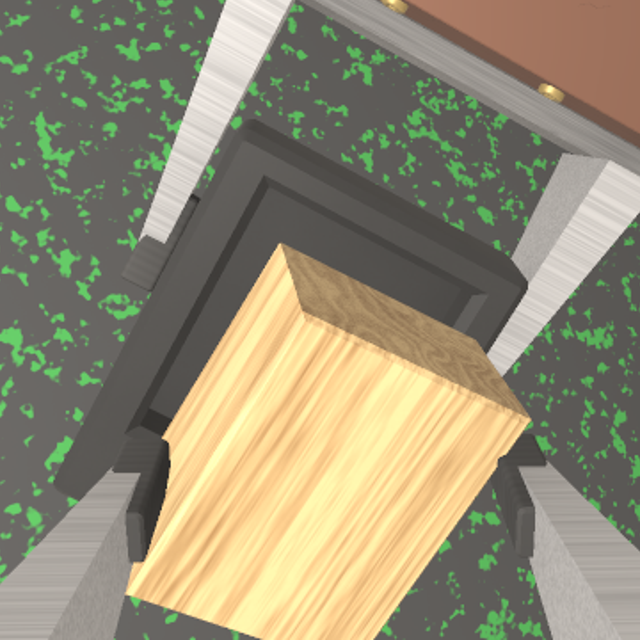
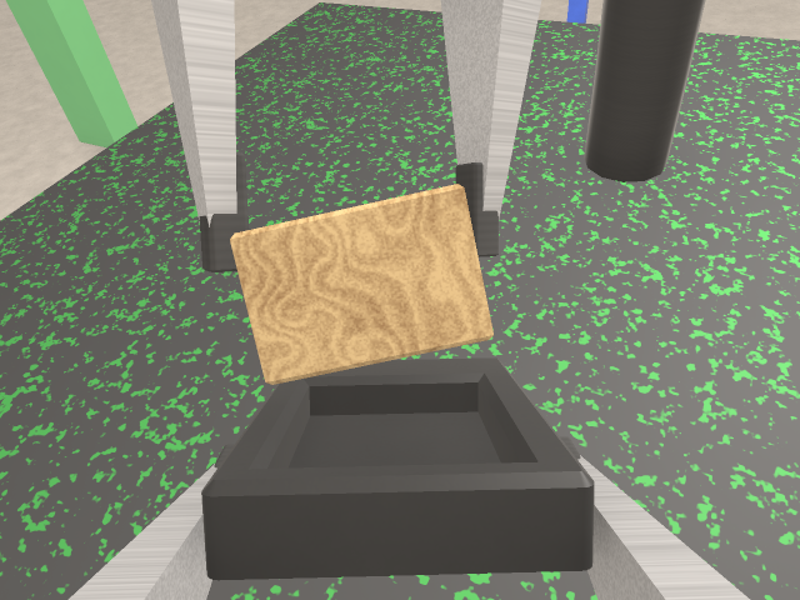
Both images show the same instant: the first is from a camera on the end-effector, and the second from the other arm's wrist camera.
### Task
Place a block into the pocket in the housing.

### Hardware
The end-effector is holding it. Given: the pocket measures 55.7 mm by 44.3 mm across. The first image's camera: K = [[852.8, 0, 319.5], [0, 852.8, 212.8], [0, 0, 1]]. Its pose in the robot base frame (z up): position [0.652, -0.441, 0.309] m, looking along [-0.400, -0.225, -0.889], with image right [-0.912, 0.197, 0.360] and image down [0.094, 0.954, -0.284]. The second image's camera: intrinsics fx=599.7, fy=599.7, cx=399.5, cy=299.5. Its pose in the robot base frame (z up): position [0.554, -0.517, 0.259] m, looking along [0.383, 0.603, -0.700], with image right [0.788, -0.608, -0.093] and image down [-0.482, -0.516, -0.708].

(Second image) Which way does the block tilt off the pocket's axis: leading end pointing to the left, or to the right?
Right

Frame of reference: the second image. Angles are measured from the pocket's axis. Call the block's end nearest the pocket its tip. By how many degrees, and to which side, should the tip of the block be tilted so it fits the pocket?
11.1° to the left

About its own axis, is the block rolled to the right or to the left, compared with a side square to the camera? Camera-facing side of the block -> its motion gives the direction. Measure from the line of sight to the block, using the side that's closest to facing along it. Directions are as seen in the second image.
Left

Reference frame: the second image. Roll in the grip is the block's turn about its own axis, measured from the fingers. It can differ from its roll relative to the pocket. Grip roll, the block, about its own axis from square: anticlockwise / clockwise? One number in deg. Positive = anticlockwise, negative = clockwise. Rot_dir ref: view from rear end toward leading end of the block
-32.1

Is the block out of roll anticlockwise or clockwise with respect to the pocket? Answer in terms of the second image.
Clockwise

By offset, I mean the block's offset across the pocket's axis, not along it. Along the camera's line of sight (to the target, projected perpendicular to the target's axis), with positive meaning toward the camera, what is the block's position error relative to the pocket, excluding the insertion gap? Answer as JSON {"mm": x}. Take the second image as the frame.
{"mm": -0.8}

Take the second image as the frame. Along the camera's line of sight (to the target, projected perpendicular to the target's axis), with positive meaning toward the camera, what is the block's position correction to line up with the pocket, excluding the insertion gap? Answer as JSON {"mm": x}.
{"mm": 0.8}
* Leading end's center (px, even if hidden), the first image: (304, 410)
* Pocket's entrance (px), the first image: (302, 365)
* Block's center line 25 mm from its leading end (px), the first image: (328, 502)
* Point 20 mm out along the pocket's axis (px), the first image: (300, 413)
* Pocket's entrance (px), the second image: (393, 410)
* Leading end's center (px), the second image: (386, 335)
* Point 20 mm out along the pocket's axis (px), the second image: (391, 318)
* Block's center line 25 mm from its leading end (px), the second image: (360, 220)
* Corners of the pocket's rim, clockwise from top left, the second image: (308, 378), (478, 375), (524, 457), (263, 464)
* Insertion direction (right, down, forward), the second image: [0.02, 0.99, 0.13]
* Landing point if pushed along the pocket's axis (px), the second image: (388, 408)
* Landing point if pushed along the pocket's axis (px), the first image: (305, 371)
